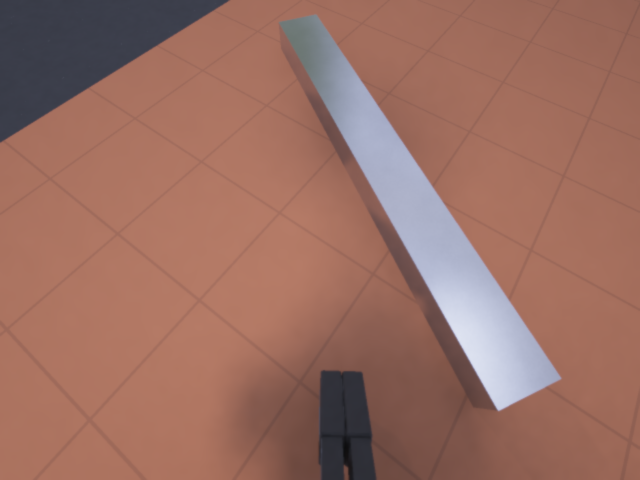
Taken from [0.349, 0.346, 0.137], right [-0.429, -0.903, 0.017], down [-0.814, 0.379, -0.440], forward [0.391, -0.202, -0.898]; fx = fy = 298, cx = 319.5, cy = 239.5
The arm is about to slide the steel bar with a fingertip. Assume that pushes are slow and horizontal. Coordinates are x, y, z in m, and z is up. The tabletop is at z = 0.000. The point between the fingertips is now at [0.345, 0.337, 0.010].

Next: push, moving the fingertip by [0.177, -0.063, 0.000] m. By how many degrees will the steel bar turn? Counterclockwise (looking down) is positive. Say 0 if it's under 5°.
0
